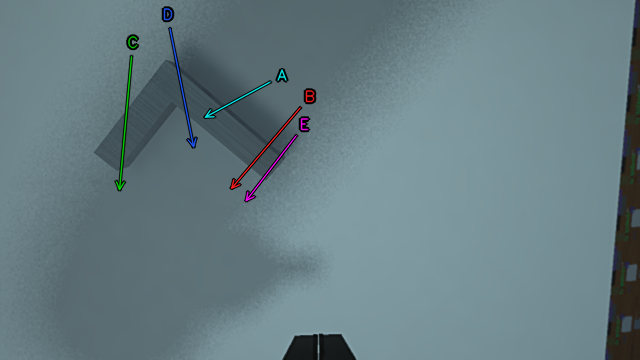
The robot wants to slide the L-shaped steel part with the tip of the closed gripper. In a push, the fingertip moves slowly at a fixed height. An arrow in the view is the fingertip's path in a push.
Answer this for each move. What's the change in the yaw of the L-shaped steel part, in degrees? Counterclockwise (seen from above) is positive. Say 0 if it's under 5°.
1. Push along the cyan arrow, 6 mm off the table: 0
